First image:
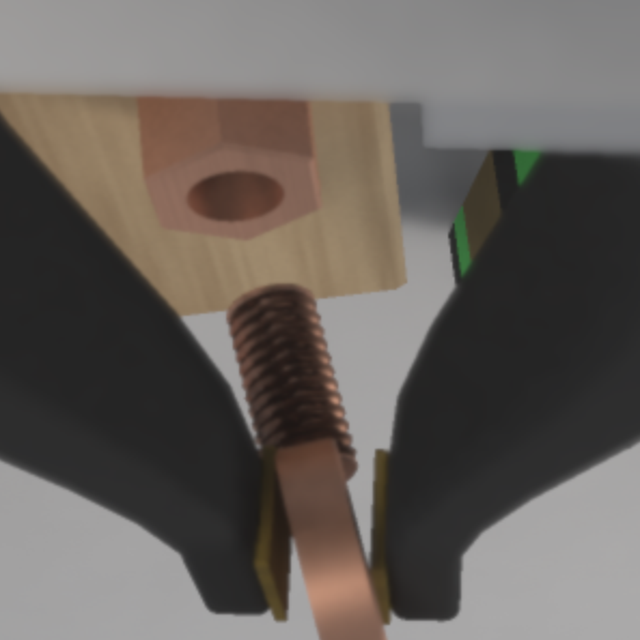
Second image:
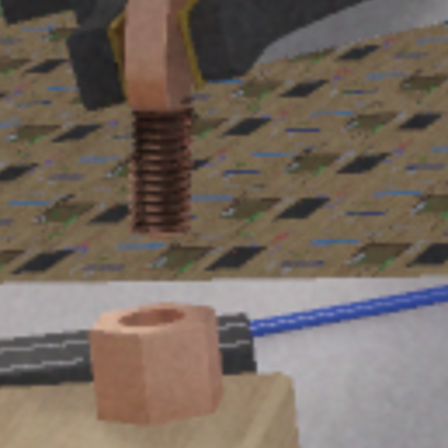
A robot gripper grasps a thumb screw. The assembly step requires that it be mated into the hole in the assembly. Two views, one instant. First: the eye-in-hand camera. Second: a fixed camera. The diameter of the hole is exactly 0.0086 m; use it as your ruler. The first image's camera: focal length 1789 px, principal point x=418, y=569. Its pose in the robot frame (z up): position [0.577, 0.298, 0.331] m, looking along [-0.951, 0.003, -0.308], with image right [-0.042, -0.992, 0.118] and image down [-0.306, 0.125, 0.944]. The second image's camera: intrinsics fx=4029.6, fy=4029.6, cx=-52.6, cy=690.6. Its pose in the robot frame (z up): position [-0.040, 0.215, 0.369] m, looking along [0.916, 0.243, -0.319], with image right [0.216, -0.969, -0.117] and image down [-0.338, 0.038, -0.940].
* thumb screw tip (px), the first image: x=269, y=305
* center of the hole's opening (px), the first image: x=235, y=197
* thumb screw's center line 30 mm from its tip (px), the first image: x=352, y=630
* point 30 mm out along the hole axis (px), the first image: x=267, y=517
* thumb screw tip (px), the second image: x=159, y=230
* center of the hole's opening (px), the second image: x=151, y=318
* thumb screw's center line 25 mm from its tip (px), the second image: x=165, y=28
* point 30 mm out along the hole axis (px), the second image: x=127, y=78
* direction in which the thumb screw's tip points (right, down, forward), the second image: [-0.01, 0.94, 0.34]
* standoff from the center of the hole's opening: 10.9 mm
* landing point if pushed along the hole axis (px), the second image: x=168, y=316
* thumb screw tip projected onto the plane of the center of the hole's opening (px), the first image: x=258, y=193

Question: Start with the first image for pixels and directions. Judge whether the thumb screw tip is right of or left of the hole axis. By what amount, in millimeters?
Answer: right, 2.0 mm

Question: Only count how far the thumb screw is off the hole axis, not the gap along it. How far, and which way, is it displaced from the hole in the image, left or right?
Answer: 2.0 mm right

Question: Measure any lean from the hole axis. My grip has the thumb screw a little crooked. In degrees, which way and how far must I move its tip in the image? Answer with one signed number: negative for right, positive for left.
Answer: -7.4°

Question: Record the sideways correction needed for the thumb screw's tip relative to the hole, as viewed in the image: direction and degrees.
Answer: Right, 7.4°

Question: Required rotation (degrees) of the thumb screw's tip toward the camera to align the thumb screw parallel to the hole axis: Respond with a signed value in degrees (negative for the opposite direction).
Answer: 0.9

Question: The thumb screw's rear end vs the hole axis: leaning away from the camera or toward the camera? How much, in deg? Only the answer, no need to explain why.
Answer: toward, 0.9°
